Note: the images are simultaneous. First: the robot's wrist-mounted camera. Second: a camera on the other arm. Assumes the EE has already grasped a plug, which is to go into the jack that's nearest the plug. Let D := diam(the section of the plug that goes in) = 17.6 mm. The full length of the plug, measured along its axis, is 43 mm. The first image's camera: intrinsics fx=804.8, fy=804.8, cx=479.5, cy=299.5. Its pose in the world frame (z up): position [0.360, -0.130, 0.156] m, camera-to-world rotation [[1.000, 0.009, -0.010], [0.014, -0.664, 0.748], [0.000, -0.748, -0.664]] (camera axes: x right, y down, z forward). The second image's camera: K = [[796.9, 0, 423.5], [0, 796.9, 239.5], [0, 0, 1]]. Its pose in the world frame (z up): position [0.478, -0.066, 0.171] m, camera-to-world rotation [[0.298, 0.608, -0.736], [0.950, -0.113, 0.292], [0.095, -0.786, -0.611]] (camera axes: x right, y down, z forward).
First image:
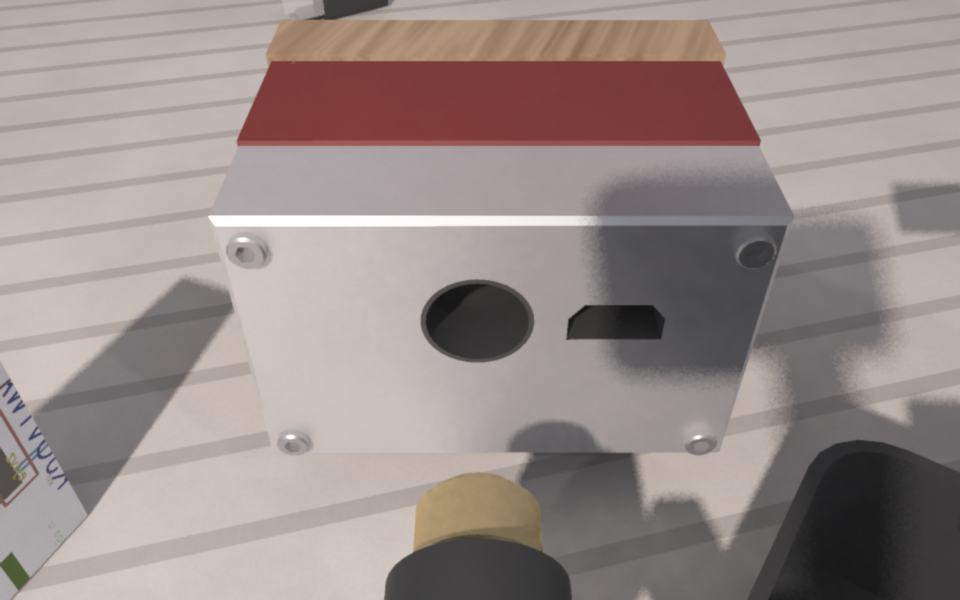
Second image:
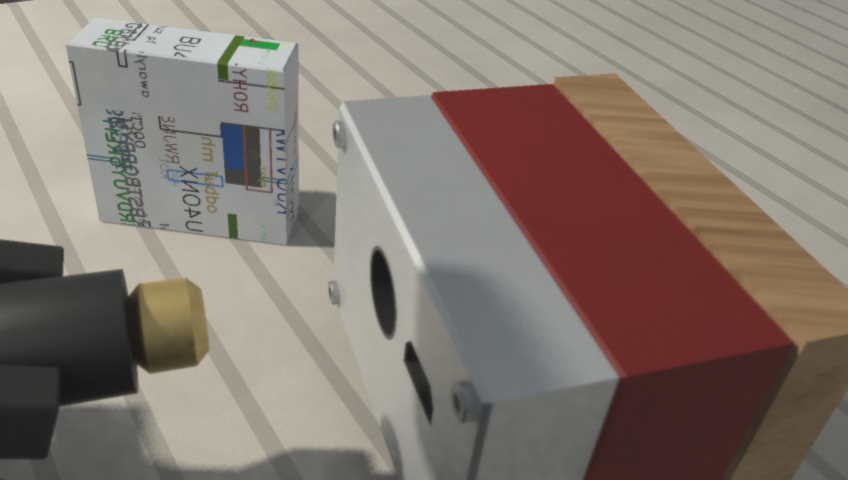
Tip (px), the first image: [478, 498]
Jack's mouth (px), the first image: [477, 322]
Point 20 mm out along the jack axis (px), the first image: [477, 409]
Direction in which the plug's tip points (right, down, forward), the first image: [0.00, -0.66, 0.75]
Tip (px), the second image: [205, 319]
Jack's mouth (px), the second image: [382, 292]
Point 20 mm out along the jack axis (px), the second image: [288, 306]
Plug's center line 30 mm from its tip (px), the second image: [39, 344]
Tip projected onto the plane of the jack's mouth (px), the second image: [382, 293]
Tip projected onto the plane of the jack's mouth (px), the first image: [478, 322]
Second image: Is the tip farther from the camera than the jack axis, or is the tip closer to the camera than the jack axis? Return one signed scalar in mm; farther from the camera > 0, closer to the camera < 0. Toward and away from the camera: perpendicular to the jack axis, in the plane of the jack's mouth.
-0.1
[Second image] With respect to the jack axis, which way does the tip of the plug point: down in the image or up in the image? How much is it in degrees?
0.0°
